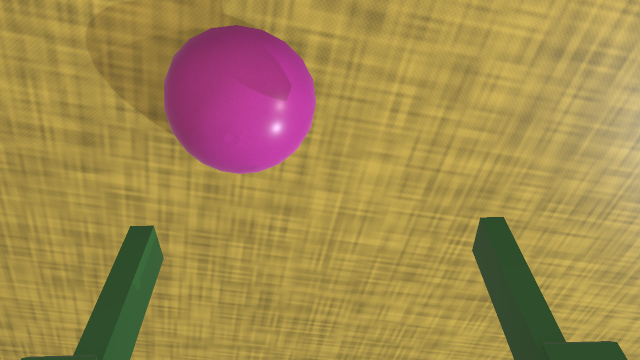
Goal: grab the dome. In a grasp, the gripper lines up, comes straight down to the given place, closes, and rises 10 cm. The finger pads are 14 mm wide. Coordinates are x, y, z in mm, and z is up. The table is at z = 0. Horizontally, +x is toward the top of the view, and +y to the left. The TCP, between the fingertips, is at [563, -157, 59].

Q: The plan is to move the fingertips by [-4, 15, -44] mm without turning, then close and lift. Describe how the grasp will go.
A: It slips out as the fingers close.

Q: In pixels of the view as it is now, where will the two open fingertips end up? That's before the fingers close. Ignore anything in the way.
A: [152, 170] and [405, 164]
